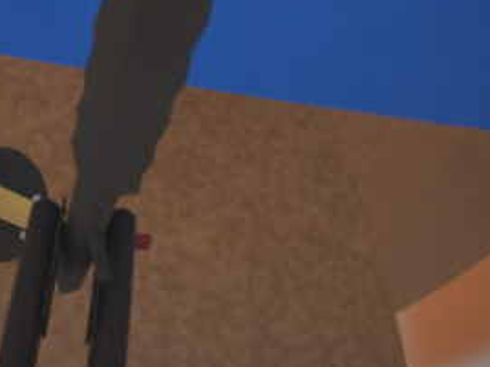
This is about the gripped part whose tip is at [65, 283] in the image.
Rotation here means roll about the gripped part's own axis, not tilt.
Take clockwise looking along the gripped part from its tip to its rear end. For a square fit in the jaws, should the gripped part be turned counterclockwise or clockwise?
Counterclockwise
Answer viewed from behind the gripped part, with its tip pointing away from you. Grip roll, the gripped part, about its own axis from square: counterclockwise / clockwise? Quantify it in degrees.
Counterclockwise, 17°
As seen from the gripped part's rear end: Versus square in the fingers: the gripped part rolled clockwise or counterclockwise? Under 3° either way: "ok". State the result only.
Counterclockwise
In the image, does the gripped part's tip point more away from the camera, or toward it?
Away
